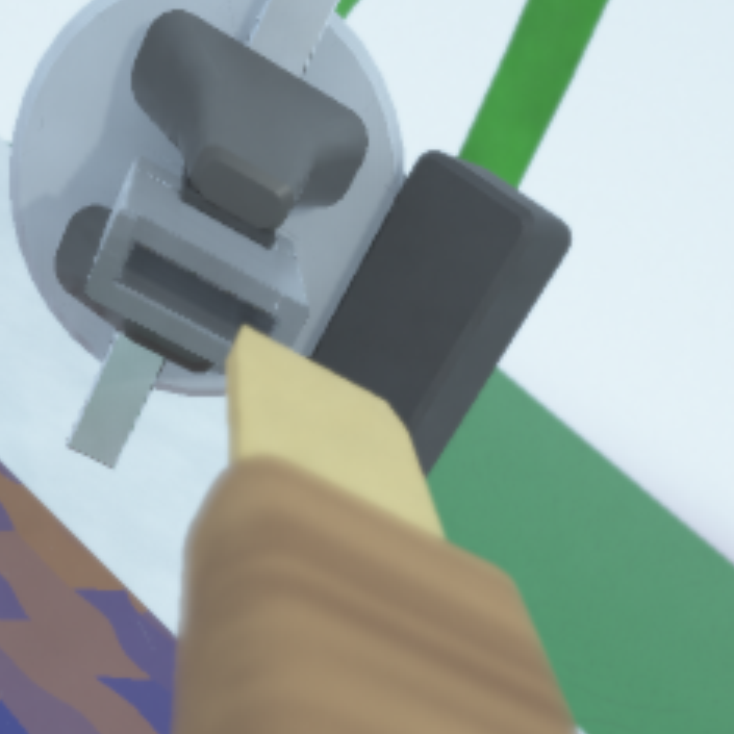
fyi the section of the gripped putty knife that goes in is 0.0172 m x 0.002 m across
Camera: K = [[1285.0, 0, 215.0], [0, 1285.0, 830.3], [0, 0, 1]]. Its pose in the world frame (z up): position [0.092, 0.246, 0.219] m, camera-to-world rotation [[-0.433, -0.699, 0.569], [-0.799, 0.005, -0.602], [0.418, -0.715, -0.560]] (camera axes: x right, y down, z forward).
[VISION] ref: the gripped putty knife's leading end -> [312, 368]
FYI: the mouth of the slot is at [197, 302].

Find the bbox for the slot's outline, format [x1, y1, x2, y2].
[116, 243, 277, 357]

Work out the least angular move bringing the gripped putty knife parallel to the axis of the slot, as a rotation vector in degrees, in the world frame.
[0, 0, 0]

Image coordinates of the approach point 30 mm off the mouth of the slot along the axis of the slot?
[194, 372]

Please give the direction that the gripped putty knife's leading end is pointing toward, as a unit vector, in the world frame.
[0.87, -0.49, -0.03]

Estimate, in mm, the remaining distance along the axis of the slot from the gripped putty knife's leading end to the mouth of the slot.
Can't tell exactly from nearly end-on: roughly 44 to 62 mm. A look from the side would settle it.

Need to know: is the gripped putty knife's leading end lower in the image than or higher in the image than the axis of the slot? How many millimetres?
Higher, 6.0 mm

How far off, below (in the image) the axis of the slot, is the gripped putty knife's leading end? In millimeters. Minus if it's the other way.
-6.0

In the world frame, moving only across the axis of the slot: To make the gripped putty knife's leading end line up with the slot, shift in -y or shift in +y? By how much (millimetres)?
+y, 7.0 mm

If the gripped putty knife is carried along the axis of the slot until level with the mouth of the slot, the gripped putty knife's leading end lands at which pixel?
[288, 251]

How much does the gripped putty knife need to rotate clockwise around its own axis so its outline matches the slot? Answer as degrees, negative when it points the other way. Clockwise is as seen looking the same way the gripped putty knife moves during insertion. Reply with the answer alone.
0

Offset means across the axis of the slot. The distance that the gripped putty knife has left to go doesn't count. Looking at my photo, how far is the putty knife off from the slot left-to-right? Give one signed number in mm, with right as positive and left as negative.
+11.3 mm

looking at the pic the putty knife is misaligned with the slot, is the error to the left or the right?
to the right

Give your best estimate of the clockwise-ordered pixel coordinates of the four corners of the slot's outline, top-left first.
[134, 243], [277, 321], [258, 357], [116, 282]

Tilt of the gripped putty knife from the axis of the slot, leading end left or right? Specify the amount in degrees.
0°
